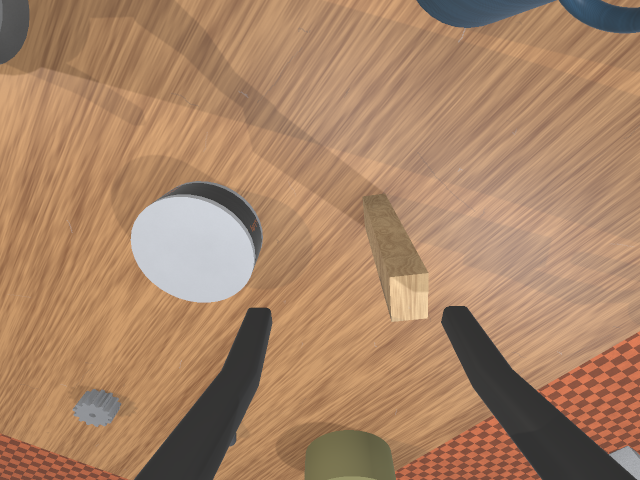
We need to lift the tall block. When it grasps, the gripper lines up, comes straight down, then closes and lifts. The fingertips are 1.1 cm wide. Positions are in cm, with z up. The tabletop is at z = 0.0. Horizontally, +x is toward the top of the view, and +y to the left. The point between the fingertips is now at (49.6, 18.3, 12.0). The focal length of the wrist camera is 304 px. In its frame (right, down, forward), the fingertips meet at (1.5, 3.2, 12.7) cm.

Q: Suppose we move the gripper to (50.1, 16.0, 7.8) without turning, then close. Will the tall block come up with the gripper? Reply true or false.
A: true

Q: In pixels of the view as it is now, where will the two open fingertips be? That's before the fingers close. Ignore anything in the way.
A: (326, 256) and (460, 255)
